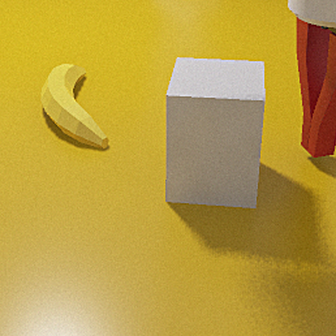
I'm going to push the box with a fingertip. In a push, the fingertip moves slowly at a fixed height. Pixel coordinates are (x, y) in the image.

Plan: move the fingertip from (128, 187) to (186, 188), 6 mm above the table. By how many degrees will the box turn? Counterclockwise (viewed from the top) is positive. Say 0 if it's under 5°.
22
